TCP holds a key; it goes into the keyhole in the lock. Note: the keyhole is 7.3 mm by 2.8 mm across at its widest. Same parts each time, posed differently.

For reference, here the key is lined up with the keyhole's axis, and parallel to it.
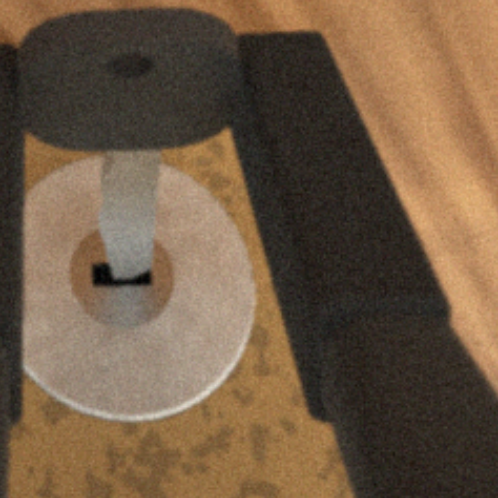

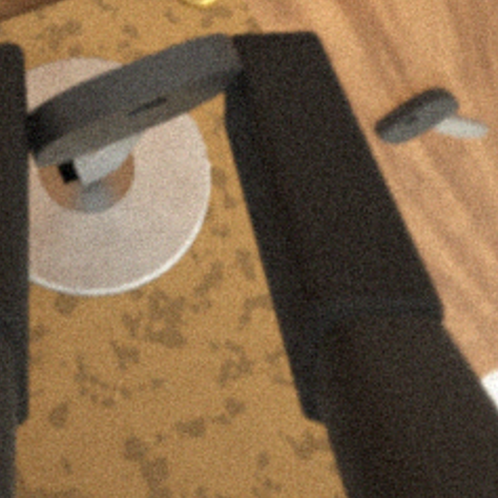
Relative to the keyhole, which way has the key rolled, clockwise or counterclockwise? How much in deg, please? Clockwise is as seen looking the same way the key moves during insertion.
1° counterclockwise
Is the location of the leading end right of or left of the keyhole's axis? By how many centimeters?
0.0 cm
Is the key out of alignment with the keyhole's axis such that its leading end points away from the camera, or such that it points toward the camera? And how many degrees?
14° away
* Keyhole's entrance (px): (86, 165)
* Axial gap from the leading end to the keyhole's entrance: 0.2 cm

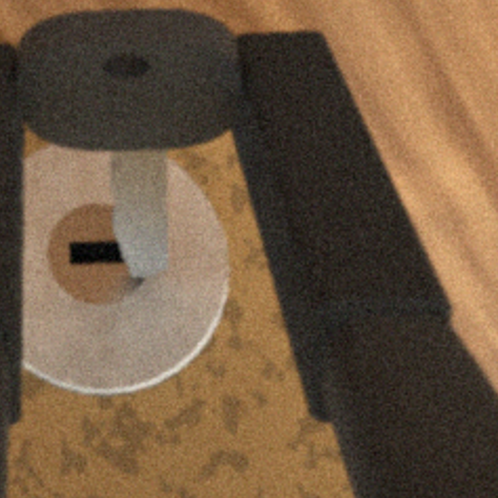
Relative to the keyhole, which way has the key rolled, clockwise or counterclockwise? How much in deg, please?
2° clockwise
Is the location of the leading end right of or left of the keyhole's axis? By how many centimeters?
0.5 cm right
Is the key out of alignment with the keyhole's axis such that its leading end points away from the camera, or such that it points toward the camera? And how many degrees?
0°
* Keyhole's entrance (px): (98, 252)
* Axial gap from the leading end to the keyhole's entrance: 0.2 cm

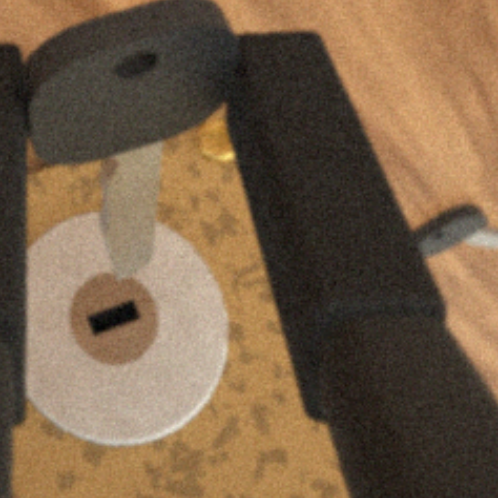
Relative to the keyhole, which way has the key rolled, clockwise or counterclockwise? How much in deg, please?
2° clockwise
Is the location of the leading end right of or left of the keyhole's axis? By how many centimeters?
0.1 cm right
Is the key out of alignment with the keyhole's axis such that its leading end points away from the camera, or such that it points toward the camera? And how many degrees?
0°
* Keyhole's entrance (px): (113, 317)
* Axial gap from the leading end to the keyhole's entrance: 2.7 cm

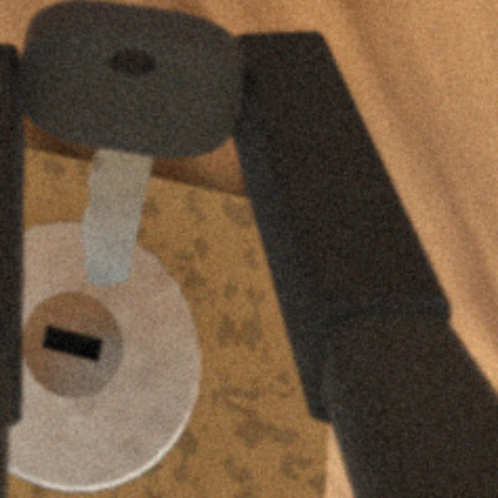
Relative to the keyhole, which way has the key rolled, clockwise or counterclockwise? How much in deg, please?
5° counterclockwise
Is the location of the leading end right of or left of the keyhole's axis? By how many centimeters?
0.3 cm right
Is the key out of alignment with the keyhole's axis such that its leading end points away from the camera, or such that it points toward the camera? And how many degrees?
1° toward
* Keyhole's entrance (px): (72, 343)
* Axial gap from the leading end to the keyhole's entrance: 1.1 cm

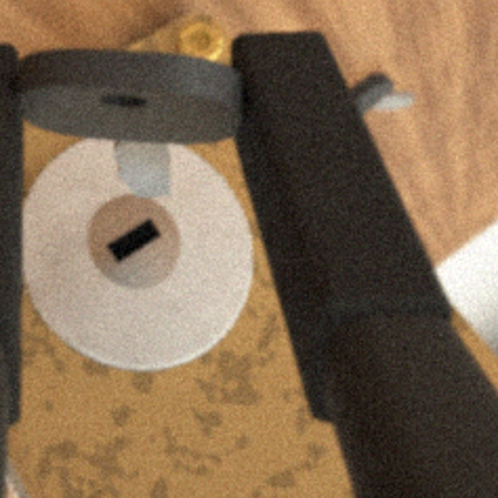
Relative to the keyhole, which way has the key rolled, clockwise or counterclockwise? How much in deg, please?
37° clockwise
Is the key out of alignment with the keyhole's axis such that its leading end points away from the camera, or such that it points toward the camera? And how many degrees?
12° away
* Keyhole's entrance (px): (134, 240)
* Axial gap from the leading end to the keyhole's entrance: 1.4 cm

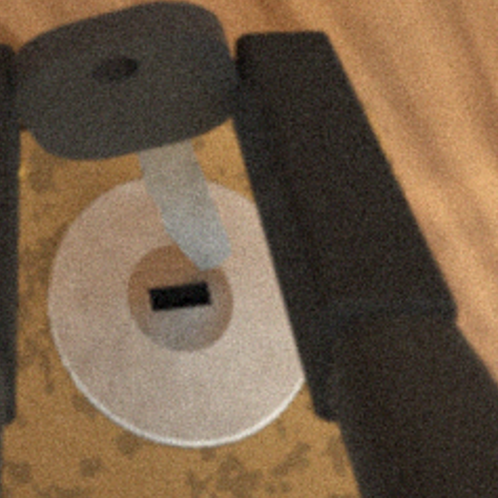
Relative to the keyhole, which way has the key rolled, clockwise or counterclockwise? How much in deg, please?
1° counterclockwise
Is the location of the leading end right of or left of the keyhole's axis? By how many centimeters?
0.2 cm right
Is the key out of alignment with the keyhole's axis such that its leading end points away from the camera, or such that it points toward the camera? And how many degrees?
5° away
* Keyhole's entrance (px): (179, 296)
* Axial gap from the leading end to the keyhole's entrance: 0.4 cm

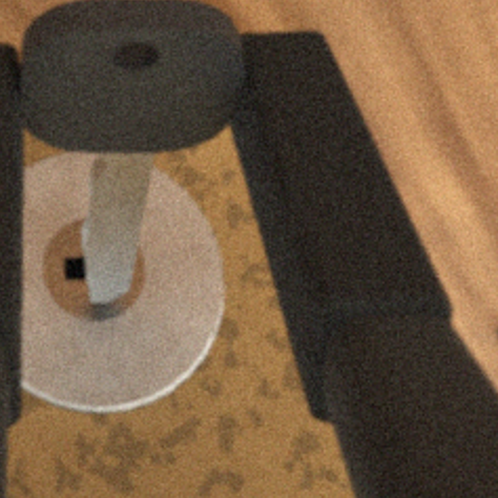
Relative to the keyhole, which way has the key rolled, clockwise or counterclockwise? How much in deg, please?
0°
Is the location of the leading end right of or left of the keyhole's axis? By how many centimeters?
0.0 cm
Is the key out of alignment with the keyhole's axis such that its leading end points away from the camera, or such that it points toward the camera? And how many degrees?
4° toward
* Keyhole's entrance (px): (93, 268)
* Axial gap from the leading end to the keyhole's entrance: 0.3 cm
